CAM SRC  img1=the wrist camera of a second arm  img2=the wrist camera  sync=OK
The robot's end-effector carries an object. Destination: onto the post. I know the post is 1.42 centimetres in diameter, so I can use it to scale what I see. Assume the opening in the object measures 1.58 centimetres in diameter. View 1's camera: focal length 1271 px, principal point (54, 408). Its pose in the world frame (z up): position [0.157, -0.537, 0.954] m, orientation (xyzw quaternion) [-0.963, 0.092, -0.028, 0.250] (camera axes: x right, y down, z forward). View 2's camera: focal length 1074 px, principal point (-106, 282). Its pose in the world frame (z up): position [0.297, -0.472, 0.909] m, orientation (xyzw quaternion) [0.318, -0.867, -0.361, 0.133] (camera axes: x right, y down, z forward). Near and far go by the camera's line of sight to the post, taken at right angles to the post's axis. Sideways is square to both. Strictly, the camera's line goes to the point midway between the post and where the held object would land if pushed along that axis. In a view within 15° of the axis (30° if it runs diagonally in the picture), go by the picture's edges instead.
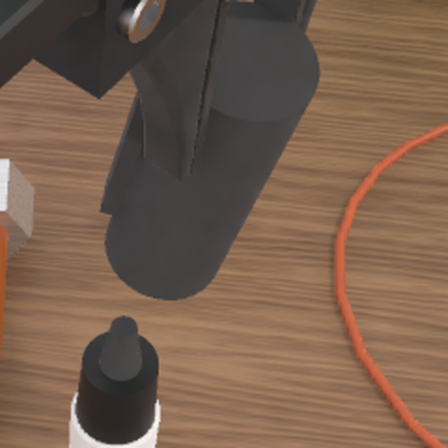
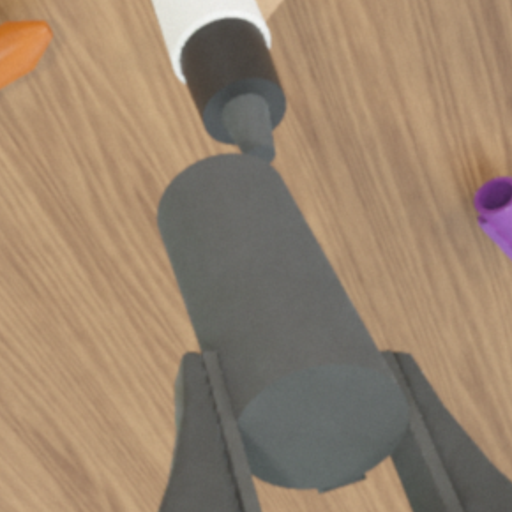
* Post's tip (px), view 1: (124, 327)
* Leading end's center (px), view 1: (162, 249)
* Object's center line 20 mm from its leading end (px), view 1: (195, 175)
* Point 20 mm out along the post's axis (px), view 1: (131, 252)
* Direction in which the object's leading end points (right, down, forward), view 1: [-0.15, 0.40, 0.91]
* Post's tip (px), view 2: (261, 156)
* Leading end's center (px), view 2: (221, 208)
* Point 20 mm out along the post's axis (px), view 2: (296, 249)
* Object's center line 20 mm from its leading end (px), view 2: (258, 292)
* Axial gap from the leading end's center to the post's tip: 11.8 mm
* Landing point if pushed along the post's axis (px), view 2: (204, 155)
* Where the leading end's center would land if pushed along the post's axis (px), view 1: (156, 292)
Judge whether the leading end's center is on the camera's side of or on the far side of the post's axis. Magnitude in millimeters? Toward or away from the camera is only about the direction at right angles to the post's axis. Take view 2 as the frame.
3.9 mm to the camera's side
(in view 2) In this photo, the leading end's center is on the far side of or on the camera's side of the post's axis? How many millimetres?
3.9 mm to the camera's side
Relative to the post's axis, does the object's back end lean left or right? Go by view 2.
Right
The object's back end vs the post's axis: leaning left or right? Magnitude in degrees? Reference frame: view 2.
4 deg right
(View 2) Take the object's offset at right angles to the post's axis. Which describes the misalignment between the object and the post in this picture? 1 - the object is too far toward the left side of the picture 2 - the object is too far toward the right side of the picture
1
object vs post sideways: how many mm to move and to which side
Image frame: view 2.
7.5 mm, right
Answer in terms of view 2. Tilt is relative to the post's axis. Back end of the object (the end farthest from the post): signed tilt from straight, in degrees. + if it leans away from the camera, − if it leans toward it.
-9°
